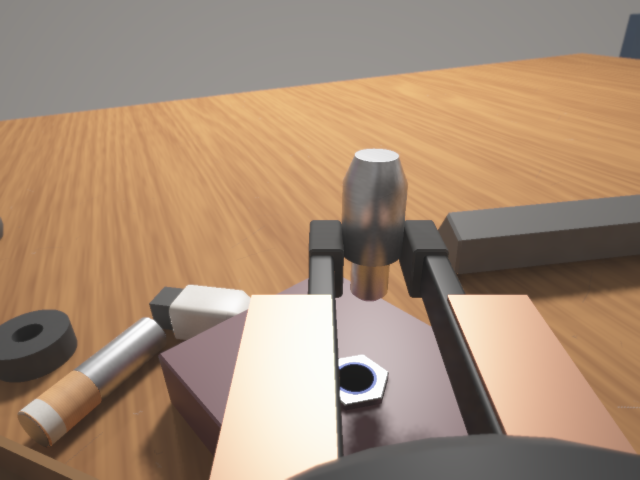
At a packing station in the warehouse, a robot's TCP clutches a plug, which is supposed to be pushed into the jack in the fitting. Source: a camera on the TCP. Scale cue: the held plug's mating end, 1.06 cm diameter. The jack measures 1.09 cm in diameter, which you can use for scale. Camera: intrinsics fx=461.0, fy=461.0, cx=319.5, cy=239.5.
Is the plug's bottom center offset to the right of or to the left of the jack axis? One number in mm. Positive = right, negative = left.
4
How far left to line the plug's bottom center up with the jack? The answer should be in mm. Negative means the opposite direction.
4
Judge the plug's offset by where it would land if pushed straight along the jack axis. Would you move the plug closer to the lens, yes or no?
Yes
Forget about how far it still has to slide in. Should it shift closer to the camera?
Yes
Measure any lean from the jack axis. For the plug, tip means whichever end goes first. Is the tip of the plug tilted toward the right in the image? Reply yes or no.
no
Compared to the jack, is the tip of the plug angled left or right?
Left.
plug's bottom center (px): (368, 294)
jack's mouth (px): (354, 377)
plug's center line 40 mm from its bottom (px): (376, 158)
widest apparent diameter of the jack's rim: 38 px
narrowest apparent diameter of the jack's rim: 28 px
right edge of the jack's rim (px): (374, 378)
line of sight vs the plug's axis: 56 deg
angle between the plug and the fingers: 90 deg
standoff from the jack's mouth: 21 mm
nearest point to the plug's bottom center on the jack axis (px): (354, 318)
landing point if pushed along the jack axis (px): (367, 350)
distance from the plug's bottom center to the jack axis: 12 mm
